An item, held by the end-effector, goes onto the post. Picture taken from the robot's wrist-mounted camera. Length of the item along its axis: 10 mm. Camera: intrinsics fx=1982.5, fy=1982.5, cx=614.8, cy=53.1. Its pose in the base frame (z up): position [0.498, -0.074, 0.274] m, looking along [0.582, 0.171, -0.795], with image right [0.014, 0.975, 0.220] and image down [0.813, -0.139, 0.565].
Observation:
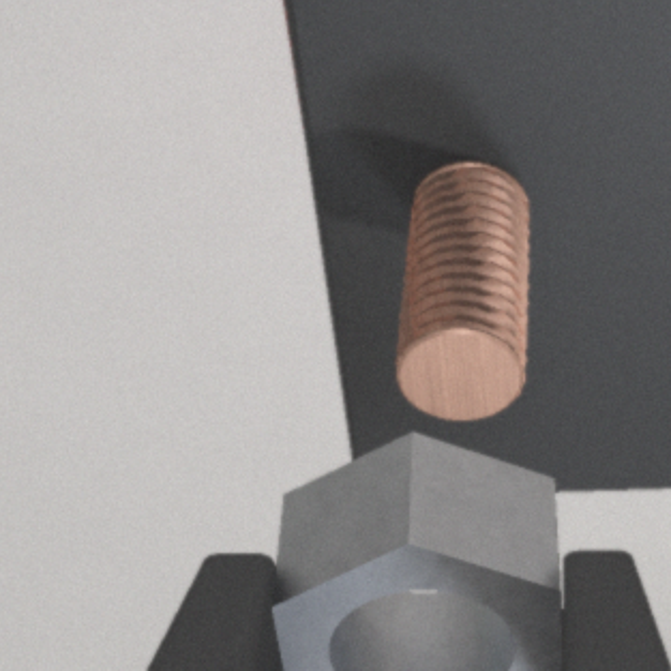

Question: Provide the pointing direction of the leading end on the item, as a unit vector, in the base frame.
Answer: [0.00, 0.16, -0.99]
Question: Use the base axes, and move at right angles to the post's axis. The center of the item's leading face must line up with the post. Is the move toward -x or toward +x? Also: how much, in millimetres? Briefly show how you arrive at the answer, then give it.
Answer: Move to the right ≈ 1.9 mm, along [0.11, 0.97, 0.20]
Move away from the viewer ≈ 15.8 mm, along [0.99, -0.11, -0.02]
x: 1.9 × 0.11 + 15.8 × 0.99 = 15.9 mm
Answer: 15.9 mm +x
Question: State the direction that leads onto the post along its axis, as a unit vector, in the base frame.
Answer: [0.00, 0.20, -0.98]
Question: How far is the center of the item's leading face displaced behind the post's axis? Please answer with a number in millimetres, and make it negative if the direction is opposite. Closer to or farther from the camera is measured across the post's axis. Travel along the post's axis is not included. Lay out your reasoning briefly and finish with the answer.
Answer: Leading end at (425, 535), post at (460, 377)
Gap along the axis ≈ 32.0 mm
Pushed straight on, it lands at (447, 244)
Its miss has a component of 132.0 px toward the viewer
Scale that way ≈ 8.34 px/mm
Offset = 132.0 / 8.34 = 15.8 mm
Answer: -15.8
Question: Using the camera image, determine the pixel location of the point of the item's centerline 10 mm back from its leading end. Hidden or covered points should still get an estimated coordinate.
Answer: (422, 648)
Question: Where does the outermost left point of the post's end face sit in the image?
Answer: (396, 374)
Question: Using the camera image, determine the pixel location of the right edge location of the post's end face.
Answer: (523, 381)
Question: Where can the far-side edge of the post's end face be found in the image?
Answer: (456, 422)
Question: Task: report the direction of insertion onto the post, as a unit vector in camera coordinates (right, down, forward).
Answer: [-0.02, -0.58, 0.81]
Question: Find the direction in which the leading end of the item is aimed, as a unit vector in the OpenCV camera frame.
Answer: [-0.06, -0.58, 0.81]
